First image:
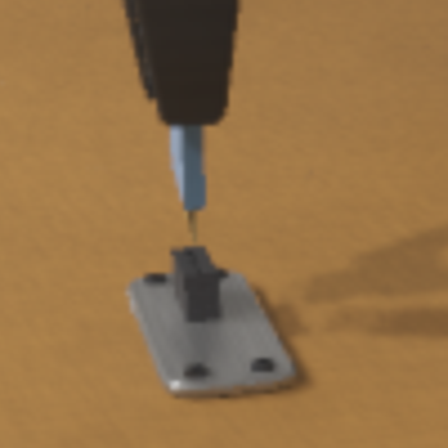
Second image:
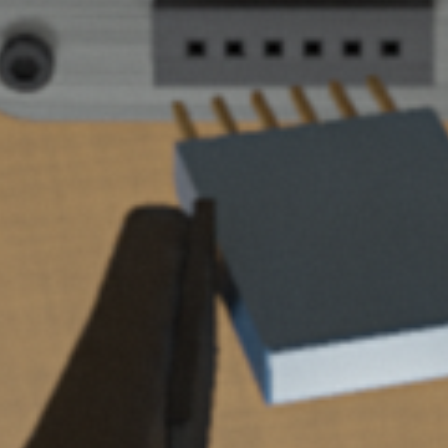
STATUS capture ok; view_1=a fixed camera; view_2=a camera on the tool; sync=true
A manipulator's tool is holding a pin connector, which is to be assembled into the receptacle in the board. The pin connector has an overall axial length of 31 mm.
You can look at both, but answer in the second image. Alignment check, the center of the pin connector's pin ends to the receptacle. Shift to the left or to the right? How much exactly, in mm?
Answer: Right, 1 mm
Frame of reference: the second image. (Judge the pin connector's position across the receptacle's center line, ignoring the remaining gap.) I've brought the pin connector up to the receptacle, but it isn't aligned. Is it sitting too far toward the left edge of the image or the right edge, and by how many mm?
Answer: The left edge, 1 mm
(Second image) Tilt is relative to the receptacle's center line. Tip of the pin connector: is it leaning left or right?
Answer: Left.
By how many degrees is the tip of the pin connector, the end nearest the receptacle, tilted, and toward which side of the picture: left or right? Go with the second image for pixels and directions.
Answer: 16° to the left
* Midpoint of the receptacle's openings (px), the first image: (194, 260)
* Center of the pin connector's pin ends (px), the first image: (190, 224)
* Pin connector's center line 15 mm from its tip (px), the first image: (186, 144)
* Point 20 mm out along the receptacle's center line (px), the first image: (186, 142)
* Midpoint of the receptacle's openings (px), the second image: (293, 48)
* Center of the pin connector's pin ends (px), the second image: (275, 93)
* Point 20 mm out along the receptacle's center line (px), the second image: (283, 204)
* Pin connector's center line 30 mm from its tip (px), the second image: (409, 348)
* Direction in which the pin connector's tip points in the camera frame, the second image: [-0.27, -0.34, 0.90]
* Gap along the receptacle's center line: 6 mm
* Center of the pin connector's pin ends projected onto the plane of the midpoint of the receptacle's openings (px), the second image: (278, 50)
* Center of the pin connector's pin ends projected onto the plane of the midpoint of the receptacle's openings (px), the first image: (193, 259)
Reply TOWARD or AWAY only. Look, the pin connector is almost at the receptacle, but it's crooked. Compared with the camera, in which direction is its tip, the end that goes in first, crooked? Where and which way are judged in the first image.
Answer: AWAY
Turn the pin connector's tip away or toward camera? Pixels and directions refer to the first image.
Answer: toward
